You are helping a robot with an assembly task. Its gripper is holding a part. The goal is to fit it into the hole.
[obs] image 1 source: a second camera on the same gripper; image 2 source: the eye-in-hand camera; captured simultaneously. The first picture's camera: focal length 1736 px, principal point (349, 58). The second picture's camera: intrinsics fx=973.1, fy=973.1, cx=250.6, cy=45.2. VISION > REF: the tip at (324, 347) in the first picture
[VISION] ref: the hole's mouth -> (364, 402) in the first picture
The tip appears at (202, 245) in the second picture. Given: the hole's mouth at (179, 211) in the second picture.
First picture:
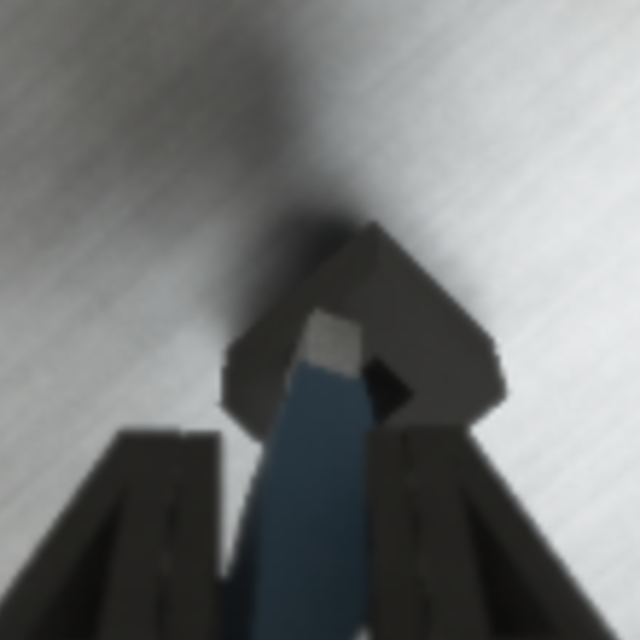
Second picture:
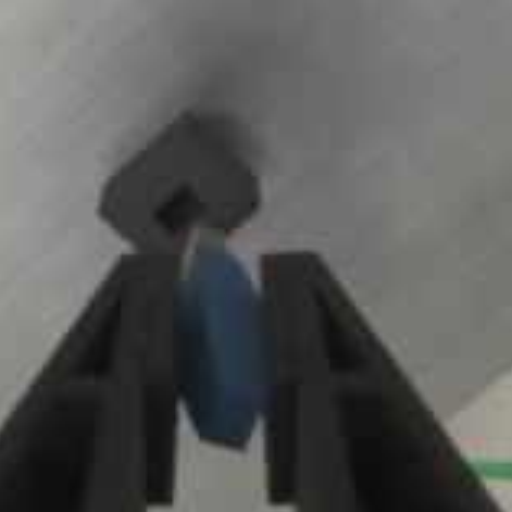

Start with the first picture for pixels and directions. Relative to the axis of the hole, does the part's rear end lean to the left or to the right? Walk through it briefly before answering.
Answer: Tip at (324, 347)
20 mm back along its center line: (302, 530)
If it were straight, that would be at (331, 502)
The difference has a component of 31.2 px to the left
At about 17.35 px/mm, that's 31.2 / 17.35 = 1.8 mm
Its rear end leans asin(1.8 / 20) = 5° that way, so its tip points to the right
=> left
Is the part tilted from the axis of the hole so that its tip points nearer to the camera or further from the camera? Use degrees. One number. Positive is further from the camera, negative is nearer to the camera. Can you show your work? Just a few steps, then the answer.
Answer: If it were straight, the part would be seen about 26° from end-on
It's seen about 32° from end-on
Its rear end leans 32 - 26 = 6° further from the camera, so its tip points nearer to the camera
=> -6
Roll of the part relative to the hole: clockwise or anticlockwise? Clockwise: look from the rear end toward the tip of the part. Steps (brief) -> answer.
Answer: Across its tip, its midline runs from (300, 338) to (348, 355)
Matched to the hole, that would run from (306, 330) to (342, 364)
So it's rolled about 27° anticlockwise
=> anticlockwise
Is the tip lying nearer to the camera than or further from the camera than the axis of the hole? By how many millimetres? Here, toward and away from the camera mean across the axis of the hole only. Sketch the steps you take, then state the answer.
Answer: The first picture: tip at (324, 347), hole at (364, 402)
The second picture: tip at (202, 245), hole at (179, 211)
Let g be the gap along the axis, d the offset away from the first picture's camera, and s the offset to the right in the first picture
s ≈ -2.5 mm
In the first picture it looks -3.9 mm out along the axis: 0.47 g + 0.88 d + 0.02 s = -3.9
In the second picture it looks 4.0 mm out along the axis: 0.44 g - 0.89 d + 0.14 s = 4.0
Solving: g = 0.5 mm, d = -4.6 mm
=> 4.6 mm nearer
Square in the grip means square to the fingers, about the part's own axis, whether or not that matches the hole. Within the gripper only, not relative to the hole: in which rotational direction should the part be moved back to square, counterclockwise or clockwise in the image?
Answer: Counterclockwise
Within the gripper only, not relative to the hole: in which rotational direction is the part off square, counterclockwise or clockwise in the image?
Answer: Clockwise
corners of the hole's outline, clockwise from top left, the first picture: (313, 409), (376, 355), (416, 395), (353, 448)
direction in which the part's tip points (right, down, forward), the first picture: [0.05, -0.38, 0.93]
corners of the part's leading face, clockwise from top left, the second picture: (195, 222), (223, 230), (208, 269), (181, 261)
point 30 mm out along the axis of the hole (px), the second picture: (166, 355)
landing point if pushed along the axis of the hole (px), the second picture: (202, 243)
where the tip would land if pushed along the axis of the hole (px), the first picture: (324, 343)
